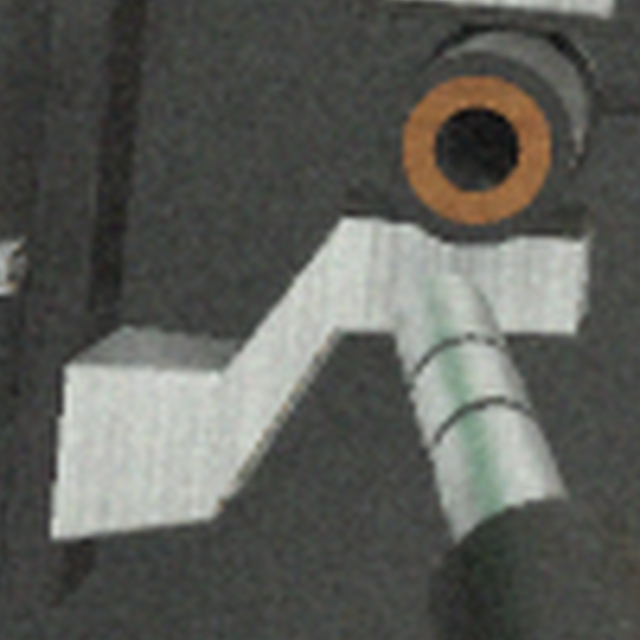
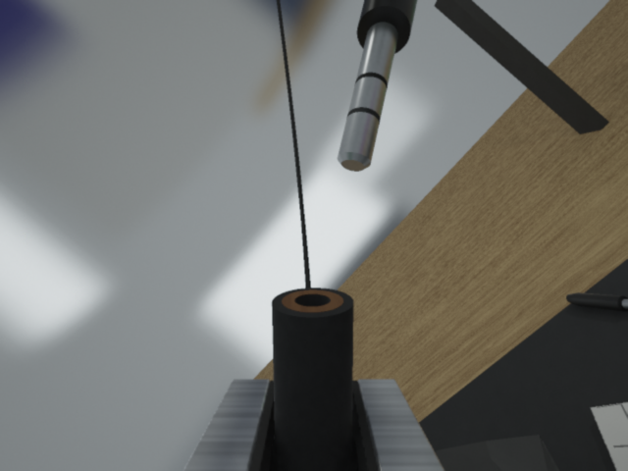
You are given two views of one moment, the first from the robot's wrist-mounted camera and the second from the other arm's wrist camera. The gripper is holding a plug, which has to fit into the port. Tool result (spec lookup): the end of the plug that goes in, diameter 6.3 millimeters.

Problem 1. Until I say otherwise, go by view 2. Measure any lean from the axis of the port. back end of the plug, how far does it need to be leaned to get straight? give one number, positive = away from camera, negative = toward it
-18.3°
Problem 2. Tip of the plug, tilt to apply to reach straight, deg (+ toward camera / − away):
-18.3°
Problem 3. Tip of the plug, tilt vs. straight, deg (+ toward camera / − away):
18.3°
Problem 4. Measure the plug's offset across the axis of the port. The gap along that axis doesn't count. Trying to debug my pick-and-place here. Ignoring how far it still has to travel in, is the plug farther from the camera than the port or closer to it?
Farther
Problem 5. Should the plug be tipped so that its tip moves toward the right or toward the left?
Its tip should move toward the right.
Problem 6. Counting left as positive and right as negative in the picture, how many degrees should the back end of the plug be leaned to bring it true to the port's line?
12.7°
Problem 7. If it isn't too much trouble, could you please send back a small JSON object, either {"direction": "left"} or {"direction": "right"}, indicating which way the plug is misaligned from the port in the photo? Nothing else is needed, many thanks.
{"direction": "right"}
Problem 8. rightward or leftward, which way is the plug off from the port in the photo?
rightward
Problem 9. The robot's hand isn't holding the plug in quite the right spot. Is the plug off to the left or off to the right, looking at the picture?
It's off to the right.
